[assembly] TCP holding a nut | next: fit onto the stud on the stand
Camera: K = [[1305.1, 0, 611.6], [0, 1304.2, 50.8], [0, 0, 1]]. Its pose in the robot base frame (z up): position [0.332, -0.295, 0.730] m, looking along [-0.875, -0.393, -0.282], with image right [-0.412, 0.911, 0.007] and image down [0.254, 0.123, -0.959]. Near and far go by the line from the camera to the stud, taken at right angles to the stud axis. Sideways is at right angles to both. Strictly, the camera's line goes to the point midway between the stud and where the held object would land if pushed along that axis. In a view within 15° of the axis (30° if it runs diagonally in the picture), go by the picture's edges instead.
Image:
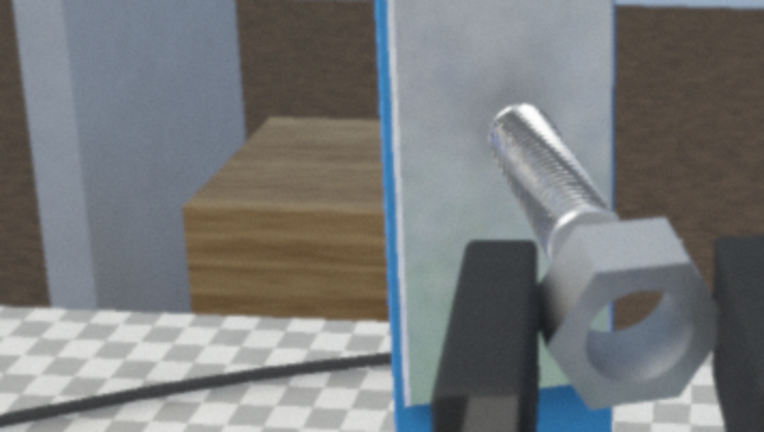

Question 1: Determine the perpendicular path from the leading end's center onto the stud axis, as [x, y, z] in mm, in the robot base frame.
[-1.7, 2.0, -5.9]
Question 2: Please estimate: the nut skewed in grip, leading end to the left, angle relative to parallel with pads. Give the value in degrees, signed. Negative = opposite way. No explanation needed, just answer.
+13
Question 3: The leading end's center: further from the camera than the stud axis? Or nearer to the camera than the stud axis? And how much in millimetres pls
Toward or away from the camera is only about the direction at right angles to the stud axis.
nearer, 6.5 mm
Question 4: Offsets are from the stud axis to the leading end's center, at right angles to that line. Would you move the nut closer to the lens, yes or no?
No
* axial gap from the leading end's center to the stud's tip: 24.8 mm
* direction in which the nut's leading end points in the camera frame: [-0.25, -0.40, 0.88]
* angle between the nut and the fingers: 18°
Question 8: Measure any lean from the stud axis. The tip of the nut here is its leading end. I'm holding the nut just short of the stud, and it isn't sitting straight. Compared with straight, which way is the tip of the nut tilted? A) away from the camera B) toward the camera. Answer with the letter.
B
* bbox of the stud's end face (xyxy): [548, 209, 626, 283]
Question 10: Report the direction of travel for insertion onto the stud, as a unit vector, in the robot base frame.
[-0.77, -0.64, 0.00]
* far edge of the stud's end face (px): (606, 277)
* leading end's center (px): (616, 287)
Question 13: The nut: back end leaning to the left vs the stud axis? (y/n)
yes
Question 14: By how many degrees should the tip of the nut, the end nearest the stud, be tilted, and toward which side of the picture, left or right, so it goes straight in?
4° to the left
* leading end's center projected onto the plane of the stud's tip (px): (569, 210)
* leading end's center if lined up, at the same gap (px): (636, 328)
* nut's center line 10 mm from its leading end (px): (638, 336)
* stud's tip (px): (587, 246)
